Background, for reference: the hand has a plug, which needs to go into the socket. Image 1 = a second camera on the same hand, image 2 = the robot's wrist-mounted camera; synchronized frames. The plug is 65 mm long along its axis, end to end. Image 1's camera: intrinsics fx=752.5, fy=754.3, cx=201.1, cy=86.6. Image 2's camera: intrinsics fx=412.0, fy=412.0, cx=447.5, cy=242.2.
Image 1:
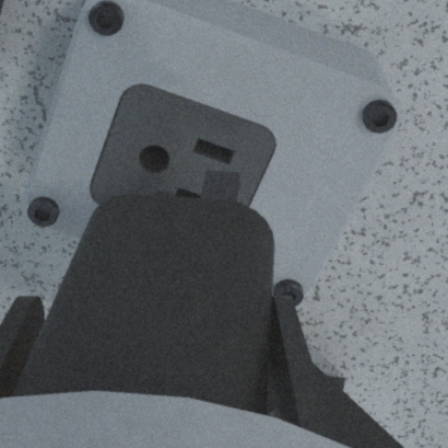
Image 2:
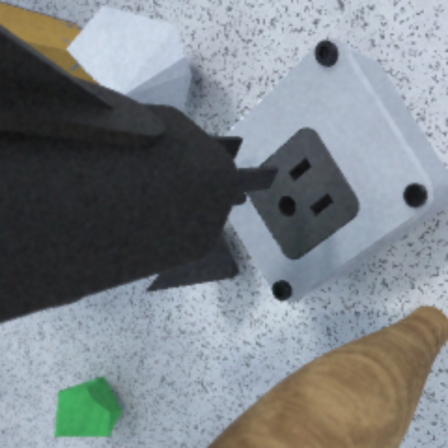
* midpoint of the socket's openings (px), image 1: [180, 168]
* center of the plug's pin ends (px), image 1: [195, 201]
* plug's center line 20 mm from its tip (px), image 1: [180, 270]
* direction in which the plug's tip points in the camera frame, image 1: [0.12, -0.42, 0.90]
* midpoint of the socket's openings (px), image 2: [299, 196]
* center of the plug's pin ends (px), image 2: [248, 178]
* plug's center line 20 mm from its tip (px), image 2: [179, 186]
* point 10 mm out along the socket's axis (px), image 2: [277, 198]
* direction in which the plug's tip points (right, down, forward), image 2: [0.32, -0.23, 0.92]
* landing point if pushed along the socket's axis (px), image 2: [296, 176]
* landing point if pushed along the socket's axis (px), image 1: [201, 151]
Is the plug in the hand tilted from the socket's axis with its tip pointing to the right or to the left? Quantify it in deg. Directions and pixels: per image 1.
3 degrees right
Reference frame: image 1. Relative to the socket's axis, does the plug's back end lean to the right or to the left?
left
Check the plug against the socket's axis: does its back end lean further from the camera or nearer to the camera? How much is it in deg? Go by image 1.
2 degrees further
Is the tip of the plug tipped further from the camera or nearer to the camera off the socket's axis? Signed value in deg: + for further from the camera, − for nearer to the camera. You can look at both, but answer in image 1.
-2
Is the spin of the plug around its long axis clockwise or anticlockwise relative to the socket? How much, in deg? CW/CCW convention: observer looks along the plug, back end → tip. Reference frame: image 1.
20 degrees anticlockwise
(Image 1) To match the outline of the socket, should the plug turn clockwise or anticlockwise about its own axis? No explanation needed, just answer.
clockwise
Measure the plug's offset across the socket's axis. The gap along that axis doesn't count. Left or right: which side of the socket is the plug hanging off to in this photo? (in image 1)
right
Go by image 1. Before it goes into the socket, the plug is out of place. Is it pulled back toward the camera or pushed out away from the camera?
Pulled back
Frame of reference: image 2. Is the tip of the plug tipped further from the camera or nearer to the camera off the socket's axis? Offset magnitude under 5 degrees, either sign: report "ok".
ok
